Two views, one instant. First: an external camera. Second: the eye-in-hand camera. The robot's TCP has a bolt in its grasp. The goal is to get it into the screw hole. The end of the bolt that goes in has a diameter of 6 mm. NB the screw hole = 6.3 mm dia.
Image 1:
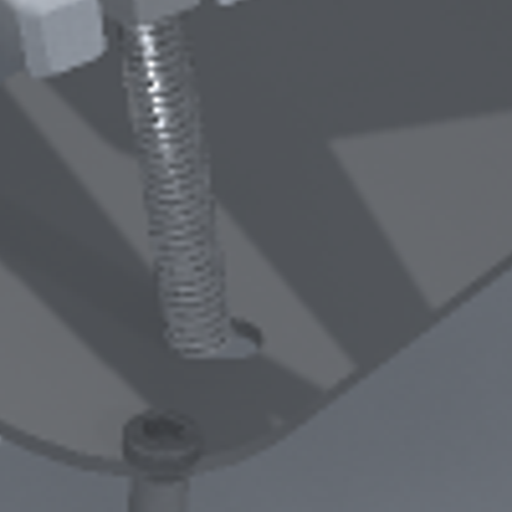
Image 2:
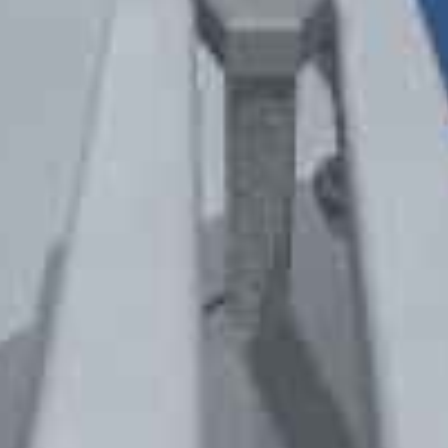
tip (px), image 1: (200, 338)
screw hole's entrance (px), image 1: (227, 338)
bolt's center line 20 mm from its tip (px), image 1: (172, 157)
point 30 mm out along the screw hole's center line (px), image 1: (250, 41)
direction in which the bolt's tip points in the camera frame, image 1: [0.19, 0.67, 0.71]
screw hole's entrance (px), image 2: (231, 319)
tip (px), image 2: (257, 311)
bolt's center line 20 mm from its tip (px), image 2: (259, 175)
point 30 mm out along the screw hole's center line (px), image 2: (157, 115)
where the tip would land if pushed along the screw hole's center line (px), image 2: (259, 315)
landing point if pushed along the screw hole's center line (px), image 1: (199, 344)
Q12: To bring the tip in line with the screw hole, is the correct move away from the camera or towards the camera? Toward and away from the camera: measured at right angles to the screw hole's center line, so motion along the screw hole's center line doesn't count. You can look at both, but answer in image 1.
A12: away
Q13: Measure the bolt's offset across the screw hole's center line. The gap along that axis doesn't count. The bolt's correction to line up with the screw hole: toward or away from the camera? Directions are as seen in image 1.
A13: Away
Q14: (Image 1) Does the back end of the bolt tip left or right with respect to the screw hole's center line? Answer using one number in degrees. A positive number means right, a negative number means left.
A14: -10
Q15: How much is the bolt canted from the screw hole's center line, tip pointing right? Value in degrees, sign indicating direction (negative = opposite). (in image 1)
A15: 10
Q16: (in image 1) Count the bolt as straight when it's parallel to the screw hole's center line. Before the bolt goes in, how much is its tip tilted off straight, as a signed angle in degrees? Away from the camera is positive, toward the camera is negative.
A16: +6°
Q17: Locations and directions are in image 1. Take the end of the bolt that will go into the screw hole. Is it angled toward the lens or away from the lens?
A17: Away from the lens
